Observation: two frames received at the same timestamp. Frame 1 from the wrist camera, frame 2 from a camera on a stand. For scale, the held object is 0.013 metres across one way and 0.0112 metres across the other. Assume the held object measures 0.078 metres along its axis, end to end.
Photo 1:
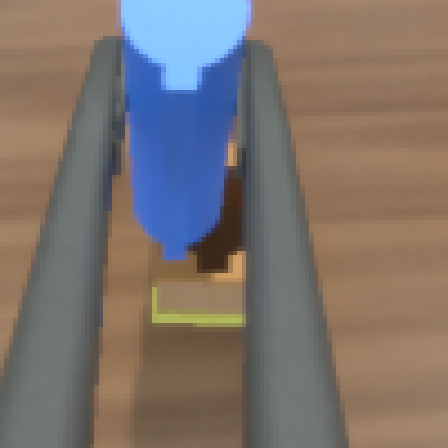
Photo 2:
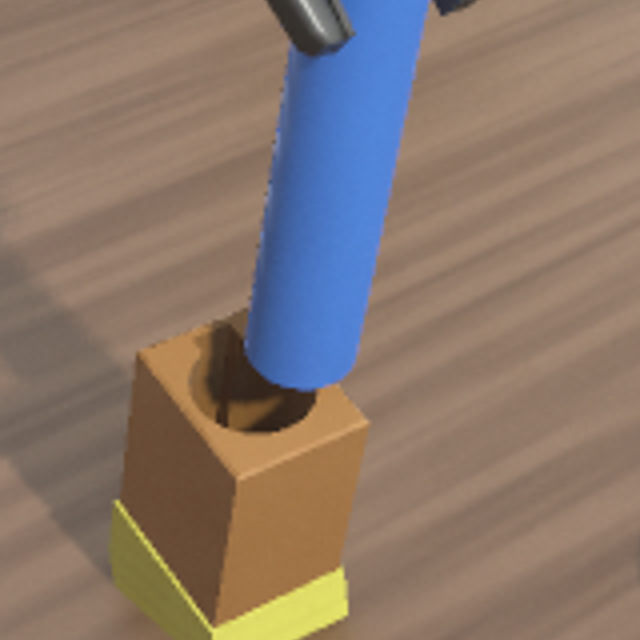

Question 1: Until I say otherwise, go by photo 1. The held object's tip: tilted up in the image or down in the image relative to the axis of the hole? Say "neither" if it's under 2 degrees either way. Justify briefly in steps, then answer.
Tip at [177, 202]
50 mm back along its center line: [181, 96]
If it were straight, that would be at [179, 99]
The difference has a component of 2.9 px up in the image
At about 9.52 px/mm, that's 2.9 / 9.52 = 0.3 mm
Its rear end leans asin(0.3 / 50) = 0° that way
Final answer: neither

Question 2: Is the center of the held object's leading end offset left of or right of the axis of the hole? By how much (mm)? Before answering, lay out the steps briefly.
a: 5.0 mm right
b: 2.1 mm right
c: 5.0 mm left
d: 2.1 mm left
Tip at [177, 202], hole at [215, 210]
Gap along the axis ≈ 3.3 mm
Pushed straight in, it lands at [177, 208]
Its miss has a component of 38.0 px left
Scale that way ≈ 7.62 px/mm
Offset = 38.0 / 7.62 = 5.0 mm
Final answer: c

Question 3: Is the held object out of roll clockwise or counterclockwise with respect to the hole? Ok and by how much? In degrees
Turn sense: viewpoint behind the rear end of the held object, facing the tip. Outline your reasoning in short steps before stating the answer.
Across its tip, its midline runs from [134, 200] to [220, 204]
Matched to the hole, that would run from [134, 201] to [220, 204]
So it's rolled about 1° clockwise
Final answer: 1 degree clockwise

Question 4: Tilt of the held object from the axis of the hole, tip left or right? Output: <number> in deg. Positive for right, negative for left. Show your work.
Tip at [177, 202]
50 mm back along its center line: [181, 96]
If it were straight, that would be at [179, 99]
The difference has a component of 2.5 px right
At about 9.83 px/mm, that's 2.5 / 9.83 = 0.3 mm
Its rear end leans asin(0.3 / 50) = 0° that way
Final answer: 0
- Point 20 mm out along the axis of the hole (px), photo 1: [219, 176]
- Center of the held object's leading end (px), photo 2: [301, 346]
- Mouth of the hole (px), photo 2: [253, 385]
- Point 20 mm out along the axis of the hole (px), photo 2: [275, 249]
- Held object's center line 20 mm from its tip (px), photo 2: [325, 210]
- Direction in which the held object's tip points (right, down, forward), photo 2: [-0.27, 0.68, 0.68]
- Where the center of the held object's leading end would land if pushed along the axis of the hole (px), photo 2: [297, 368]
